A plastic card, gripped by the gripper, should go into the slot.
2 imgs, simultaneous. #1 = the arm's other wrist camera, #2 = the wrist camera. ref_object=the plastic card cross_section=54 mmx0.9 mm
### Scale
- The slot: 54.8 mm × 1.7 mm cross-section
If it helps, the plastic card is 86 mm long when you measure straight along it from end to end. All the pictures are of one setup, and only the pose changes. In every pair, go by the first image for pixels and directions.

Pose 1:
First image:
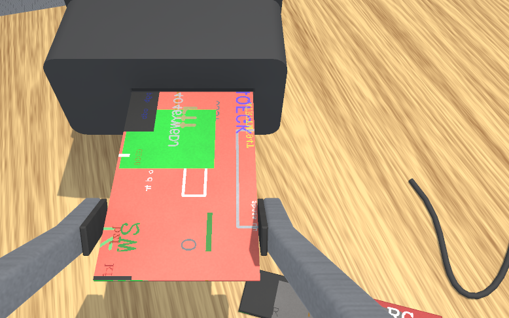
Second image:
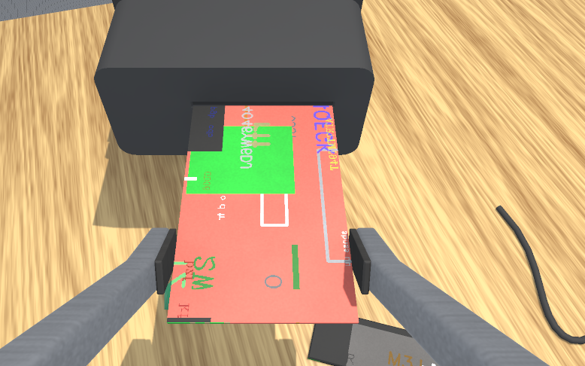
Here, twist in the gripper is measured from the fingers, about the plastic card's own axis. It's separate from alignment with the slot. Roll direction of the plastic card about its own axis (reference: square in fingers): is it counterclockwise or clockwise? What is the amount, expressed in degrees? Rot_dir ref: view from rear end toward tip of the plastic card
0 degrees
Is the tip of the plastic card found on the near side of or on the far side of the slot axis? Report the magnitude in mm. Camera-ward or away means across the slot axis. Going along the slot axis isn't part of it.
0.0 mm
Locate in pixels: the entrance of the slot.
(192, 90)
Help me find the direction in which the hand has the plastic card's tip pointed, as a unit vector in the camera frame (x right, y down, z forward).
[0.00, -0.80, 0.59]

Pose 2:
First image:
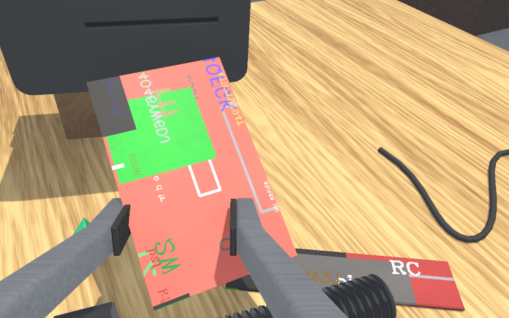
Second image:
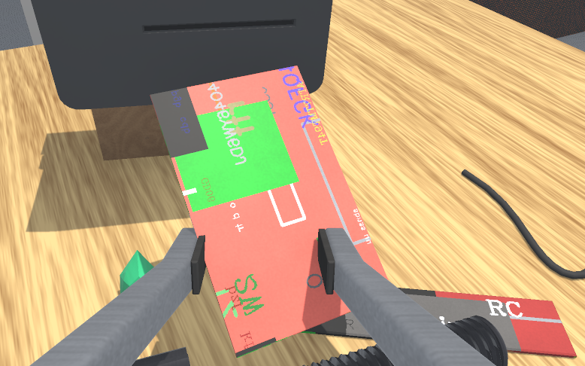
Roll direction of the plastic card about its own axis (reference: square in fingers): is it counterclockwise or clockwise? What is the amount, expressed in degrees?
Clockwise, 14 degrees
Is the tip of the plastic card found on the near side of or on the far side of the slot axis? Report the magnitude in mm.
Far side, 10.4 mm
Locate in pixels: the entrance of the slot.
(153, 22)
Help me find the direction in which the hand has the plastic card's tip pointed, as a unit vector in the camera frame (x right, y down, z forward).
[-0.34, -0.91, 0.25]

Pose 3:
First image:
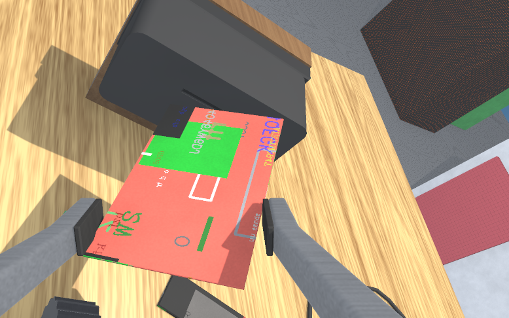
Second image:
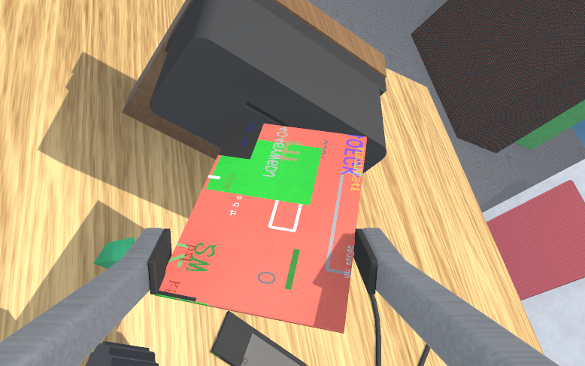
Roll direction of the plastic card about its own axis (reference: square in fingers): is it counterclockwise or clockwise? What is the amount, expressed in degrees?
Counterclockwise, 1 degree
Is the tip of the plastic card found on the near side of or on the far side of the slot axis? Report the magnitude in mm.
Near side, 18.0 mm
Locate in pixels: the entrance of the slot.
(228, 115)
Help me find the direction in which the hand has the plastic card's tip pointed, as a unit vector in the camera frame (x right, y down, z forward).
[0.23, -0.67, 0.71]

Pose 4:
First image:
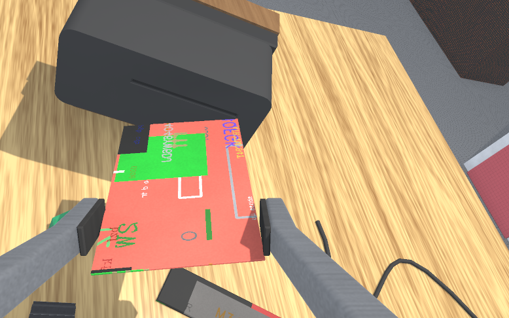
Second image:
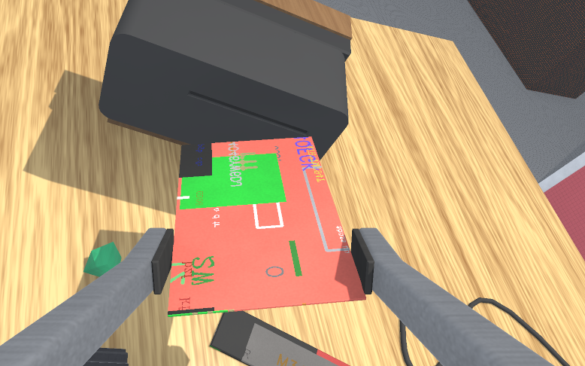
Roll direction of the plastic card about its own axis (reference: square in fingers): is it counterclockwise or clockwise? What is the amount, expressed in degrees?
Counterclockwise, 1 degree
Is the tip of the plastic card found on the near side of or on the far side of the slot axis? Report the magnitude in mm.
0.0 mm
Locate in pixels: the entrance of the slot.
(186, 99)
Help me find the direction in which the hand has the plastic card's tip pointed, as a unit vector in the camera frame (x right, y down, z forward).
[-0.09, -0.59, 0.80]

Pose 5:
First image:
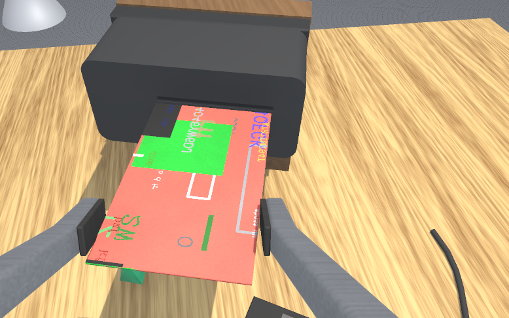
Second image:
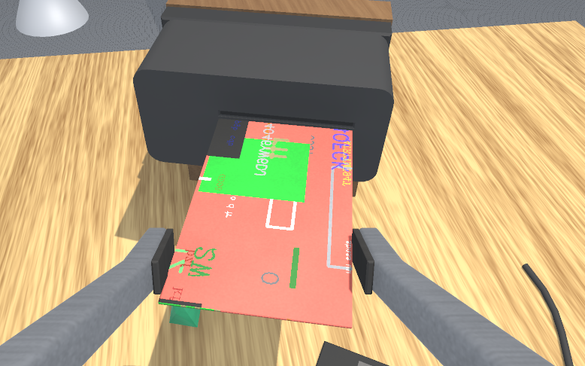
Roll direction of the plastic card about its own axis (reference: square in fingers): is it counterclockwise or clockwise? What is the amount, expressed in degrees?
Clockwise, 1 degree
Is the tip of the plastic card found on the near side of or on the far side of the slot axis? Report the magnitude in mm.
Near side, 0.2 mm
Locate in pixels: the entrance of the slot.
(214, 103)
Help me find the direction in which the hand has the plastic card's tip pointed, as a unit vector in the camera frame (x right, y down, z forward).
[0.13, -0.69, 0.71]
